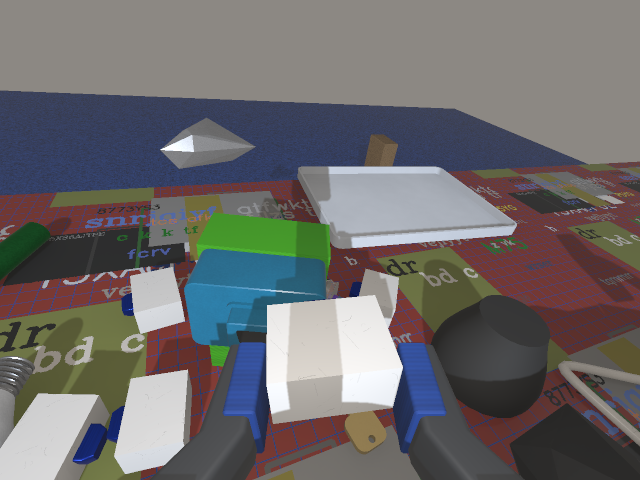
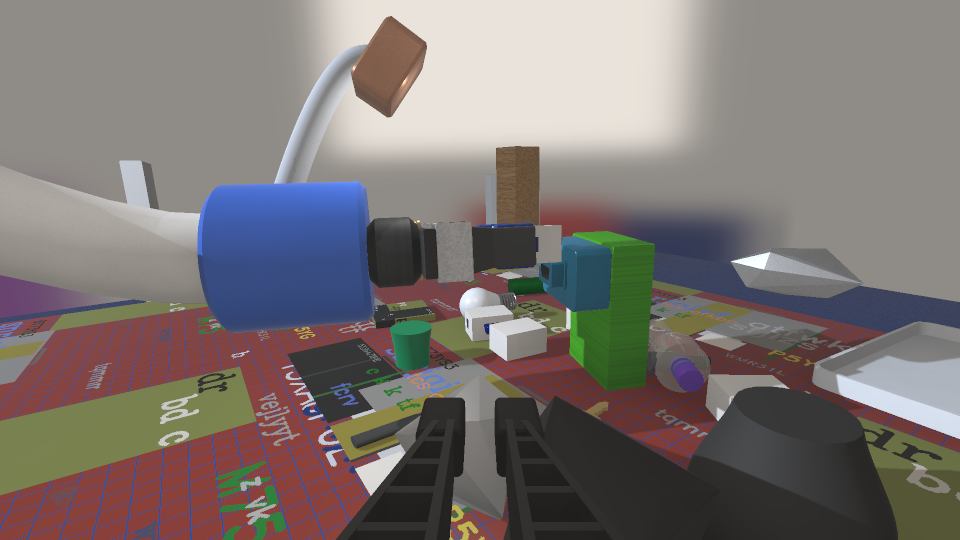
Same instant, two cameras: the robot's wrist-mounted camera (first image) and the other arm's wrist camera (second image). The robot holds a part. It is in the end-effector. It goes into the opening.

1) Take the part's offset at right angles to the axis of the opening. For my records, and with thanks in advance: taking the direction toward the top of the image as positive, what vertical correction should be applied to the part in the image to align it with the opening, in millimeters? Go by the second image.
-18.0 mm
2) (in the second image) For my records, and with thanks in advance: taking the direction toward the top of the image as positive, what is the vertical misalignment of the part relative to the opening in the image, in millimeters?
+18.0 mm
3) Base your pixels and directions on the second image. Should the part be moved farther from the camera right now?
Yes
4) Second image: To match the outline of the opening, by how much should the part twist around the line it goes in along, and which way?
Clockwise, 7.0°.
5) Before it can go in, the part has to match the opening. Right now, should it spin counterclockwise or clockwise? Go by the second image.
clockwise
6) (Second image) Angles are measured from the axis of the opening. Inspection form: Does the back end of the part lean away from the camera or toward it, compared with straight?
The back end leans 7.5° toward the camera.
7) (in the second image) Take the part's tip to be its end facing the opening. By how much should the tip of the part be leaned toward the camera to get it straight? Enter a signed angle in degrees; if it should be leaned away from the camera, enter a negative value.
7.5°
